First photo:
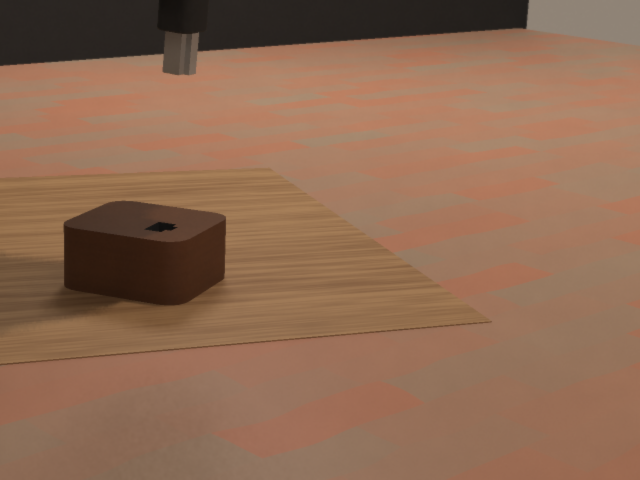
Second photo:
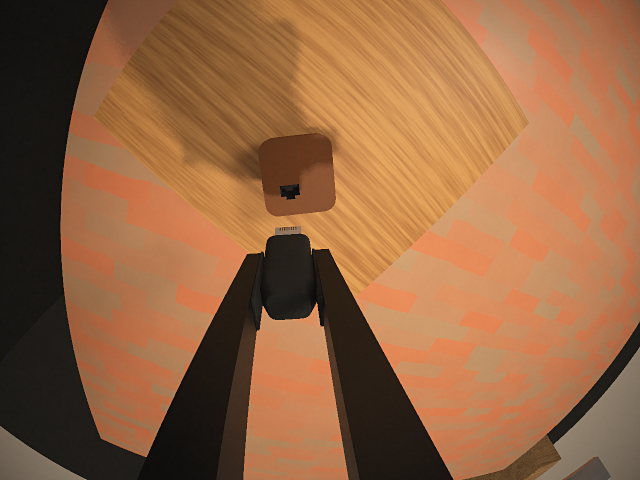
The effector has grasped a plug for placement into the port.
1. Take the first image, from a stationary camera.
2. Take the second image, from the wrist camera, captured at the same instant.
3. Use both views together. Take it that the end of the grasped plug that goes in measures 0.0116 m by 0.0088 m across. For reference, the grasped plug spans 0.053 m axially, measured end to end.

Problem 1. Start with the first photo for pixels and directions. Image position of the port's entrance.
(160, 226)
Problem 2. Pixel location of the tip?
(178, 72)
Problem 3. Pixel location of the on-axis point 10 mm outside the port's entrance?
(160, 200)
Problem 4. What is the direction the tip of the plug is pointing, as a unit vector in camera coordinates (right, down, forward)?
[-0.11, 0.95, 0.28]
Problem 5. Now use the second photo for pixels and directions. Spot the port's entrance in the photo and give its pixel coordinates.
(289, 190)
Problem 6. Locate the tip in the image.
(288, 233)
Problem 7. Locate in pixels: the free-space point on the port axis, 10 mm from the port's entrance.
(289, 194)
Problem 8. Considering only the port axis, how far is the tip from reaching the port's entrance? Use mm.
58 mm
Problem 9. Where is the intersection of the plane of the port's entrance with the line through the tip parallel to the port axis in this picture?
(290, 200)
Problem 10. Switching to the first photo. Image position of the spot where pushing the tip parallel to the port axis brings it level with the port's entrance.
(176, 229)
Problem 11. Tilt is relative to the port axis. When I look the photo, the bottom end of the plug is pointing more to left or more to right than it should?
left
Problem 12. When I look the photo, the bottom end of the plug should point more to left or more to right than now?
right
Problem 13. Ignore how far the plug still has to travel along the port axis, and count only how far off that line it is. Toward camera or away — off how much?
3 mm toward the camera.
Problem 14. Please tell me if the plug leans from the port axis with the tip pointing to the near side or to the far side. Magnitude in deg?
far side, 1°
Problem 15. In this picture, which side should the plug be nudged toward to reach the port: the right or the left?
It should be nudged toward the left.
